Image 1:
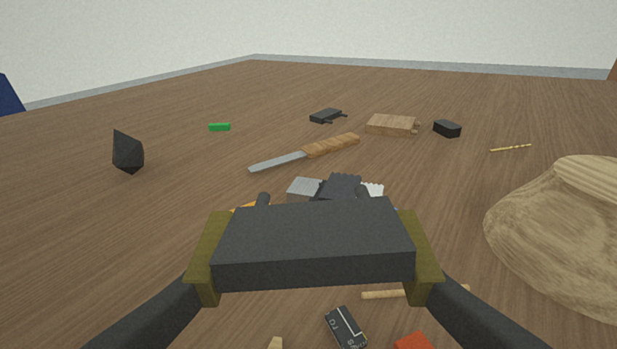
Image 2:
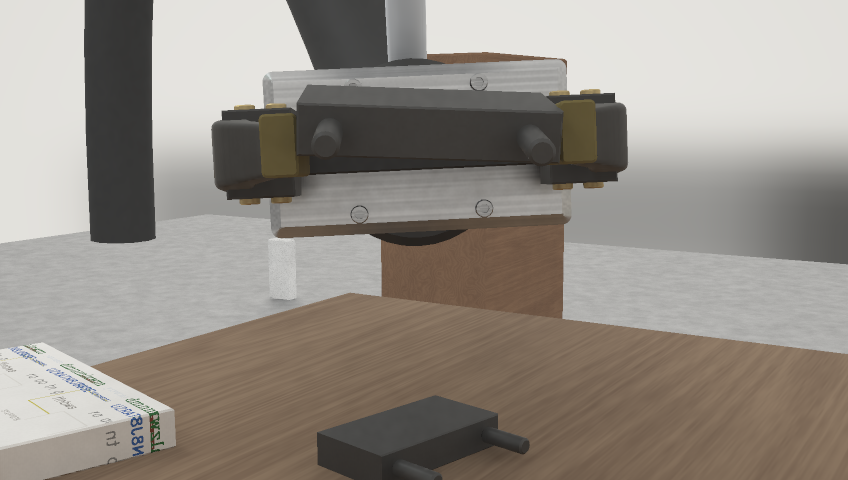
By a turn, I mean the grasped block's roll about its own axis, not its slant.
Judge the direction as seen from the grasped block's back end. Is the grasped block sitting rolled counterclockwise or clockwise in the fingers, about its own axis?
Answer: Counterclockwise

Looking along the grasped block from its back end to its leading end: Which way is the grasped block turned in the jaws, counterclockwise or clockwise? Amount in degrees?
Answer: Counterclockwise, 4°

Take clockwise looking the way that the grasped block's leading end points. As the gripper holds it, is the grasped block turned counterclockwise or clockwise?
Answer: Counterclockwise

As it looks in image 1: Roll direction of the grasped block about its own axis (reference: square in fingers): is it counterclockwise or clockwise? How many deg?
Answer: Counterclockwise, 4°
